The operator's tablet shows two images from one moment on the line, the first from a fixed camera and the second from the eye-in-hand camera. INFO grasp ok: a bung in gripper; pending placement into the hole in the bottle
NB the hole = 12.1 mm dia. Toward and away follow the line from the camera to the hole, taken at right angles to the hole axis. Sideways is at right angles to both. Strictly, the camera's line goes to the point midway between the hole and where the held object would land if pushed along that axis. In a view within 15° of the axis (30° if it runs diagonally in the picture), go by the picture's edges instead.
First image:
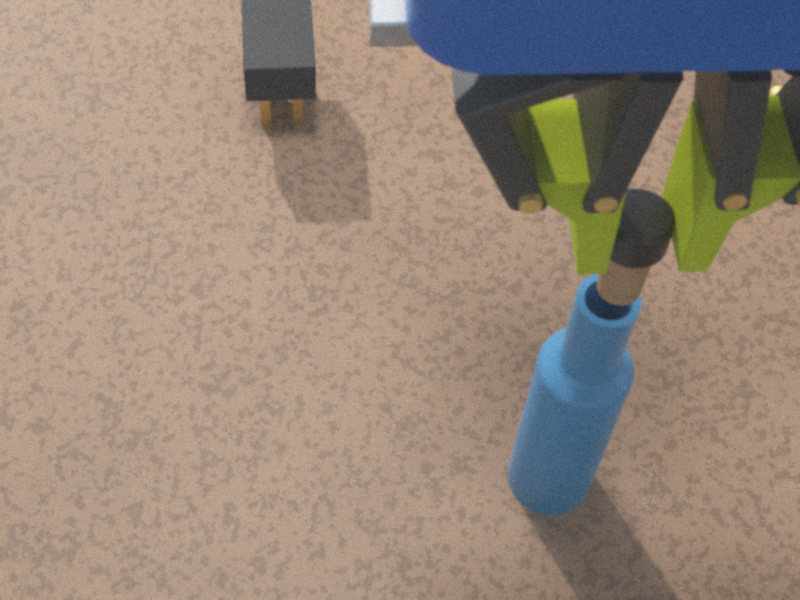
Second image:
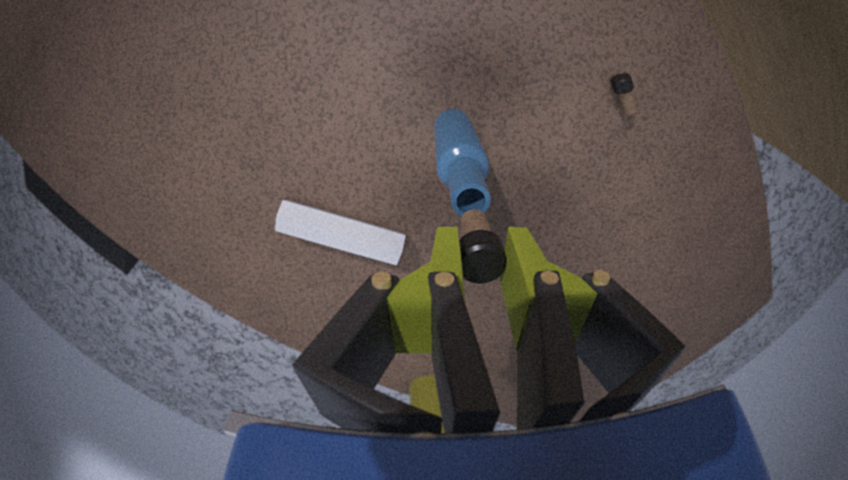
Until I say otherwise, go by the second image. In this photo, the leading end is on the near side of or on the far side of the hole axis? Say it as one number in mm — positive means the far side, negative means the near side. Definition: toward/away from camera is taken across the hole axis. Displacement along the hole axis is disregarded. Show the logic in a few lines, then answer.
The second image: leading end at (473, 221), hole at (471, 201)
The first image: leading end at (618, 287), hole at (608, 299)
Let g be the gap along the axis, d the offset away from the second image's camera, and s the offset to the right in the second image
s ≈ -0.6 mm
In the second image it looks 7.8 mm out along the axis: 0.51 g + 0.86 d = 7.8
In the first image it looks 3.6 mm out along the axis: 0.57 g - 0.65 d + 0.5 s = 3.6
Solving: g = 10.3 mm, d = 3.0 mm
So: 3.0
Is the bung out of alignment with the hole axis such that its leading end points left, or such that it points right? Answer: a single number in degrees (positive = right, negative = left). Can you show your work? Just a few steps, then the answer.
Leading end at (473, 221)
20 mm back along its center line: (479, 252)
If it were straight, that would be at (480, 254)
The difference has a component of 0.6 px left
At about 2.96 px/mm, that's 0.6 / 2.96 = 0.2 mm
Its tail end leans asin(0.2 / 20) = 1° that way, so its leading end points right
So: 1
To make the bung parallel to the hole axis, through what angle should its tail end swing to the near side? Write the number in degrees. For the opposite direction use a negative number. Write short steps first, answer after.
If it were straight, the bung would be seen about 34° from end-on
It's seen about 32° from end-on
Its tail end leans 34 - 32 = 2° to the near side, so its leading end points to the far side
So: -2
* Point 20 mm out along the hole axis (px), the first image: (624, 253)
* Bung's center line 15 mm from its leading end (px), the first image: (629, 248)
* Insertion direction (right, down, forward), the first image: [-0.04, 0.54, 0.84]
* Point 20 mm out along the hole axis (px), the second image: (477, 229)
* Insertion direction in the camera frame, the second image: [-0.02, -0.62, 0.79]
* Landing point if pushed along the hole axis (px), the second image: (470, 207)
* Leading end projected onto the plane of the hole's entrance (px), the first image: (610, 310)
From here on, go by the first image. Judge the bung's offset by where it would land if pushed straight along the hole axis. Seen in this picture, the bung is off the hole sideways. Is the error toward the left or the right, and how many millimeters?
Toward the right, 1.3 mm
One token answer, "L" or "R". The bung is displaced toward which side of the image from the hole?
R
